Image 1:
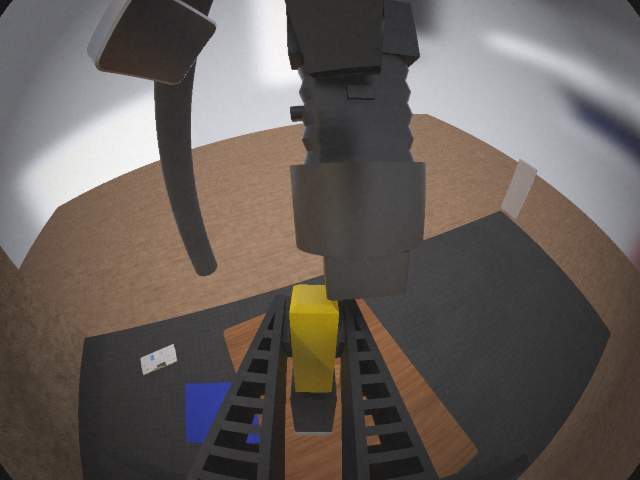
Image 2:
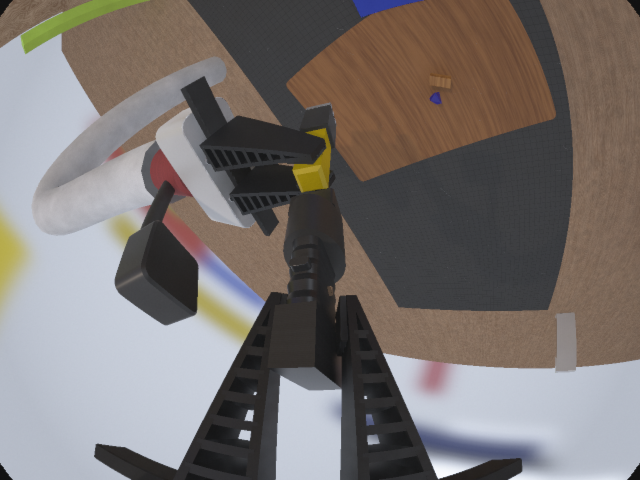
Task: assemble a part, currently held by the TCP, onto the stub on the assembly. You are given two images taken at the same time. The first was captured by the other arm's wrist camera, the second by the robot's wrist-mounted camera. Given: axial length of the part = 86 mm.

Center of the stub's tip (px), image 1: (314, 294)
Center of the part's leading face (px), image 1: (361, 279)
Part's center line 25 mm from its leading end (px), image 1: (360, 200)
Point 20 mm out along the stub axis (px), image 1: (315, 236)
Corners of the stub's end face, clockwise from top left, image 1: (298, 284), (330, 284), (332, 304), (296, 303)
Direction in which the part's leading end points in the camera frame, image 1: [0.06, 0.95, 0.31]
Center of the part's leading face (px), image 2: (317, 209)
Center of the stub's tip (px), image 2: (310, 181)
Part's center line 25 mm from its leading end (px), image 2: (316, 243)
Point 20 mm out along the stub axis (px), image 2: (306, 208)
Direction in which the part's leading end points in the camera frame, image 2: [0.02, -0.71, 0.71]
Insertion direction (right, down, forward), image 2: [0.07, -0.77, 0.64]
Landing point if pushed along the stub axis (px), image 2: (318, 202)
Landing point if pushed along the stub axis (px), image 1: (359, 293)

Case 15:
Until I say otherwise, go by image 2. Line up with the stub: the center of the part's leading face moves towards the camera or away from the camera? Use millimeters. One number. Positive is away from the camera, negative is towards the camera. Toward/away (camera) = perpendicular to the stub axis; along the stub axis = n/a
-13.6

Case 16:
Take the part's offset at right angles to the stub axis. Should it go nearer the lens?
Yes

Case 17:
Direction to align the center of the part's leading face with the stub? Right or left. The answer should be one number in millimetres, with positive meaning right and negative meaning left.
-5.6

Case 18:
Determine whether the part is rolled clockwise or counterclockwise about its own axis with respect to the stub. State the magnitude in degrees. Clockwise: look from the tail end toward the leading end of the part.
1° counterclockwise

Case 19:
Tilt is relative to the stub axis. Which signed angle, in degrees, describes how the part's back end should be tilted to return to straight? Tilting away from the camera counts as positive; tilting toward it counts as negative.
+6°

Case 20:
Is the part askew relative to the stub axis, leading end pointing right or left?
Left

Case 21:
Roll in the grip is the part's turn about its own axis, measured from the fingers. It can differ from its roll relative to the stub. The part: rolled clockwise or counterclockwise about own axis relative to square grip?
Counterclockwise
